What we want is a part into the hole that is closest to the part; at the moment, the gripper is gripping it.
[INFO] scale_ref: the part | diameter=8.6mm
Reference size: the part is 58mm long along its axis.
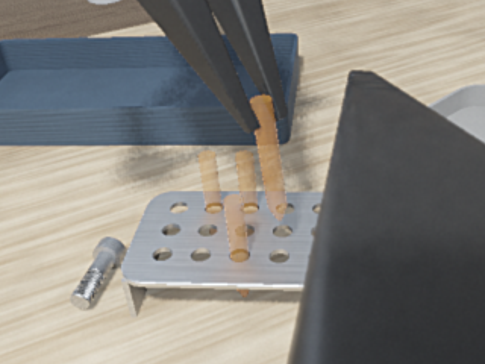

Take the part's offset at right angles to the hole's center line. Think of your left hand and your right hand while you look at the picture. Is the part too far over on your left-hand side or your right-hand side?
It's too far over on the right-hand side.

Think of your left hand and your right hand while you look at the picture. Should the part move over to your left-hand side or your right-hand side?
It should move over to the left-hand side.

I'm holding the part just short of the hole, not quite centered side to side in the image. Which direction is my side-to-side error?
Rightward.

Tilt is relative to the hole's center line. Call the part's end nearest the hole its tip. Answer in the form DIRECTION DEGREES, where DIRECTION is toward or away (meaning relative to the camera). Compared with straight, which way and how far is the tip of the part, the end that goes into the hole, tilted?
toward 4

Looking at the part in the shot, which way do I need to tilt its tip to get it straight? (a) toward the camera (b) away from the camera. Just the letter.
b

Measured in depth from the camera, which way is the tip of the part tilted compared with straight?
Toward the camera

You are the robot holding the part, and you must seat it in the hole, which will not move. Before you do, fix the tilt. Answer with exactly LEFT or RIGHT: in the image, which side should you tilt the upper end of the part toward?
RIGHT
